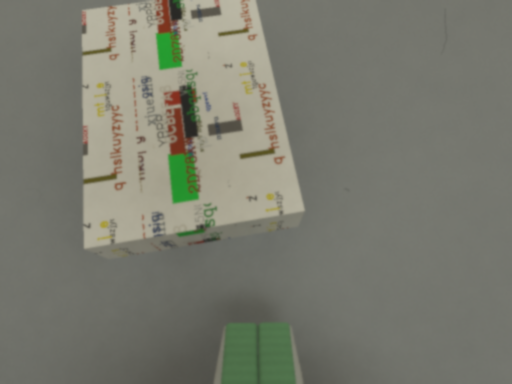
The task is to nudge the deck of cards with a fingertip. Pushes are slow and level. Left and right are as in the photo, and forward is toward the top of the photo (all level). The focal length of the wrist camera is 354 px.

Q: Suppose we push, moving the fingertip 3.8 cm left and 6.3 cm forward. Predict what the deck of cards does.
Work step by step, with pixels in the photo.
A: The push goes from (257, 346) to (151, 154).
In the photo, it goes mostly up.
The center of mass is at (185, 114). Projected to the push's height, it's at (183, 108).
The push's line passes left of the center of mass.
Pushing up, left of the center of mass, turns it clockwise.
Answer: It slides, and turns clockwise by about 15° (seen from above).
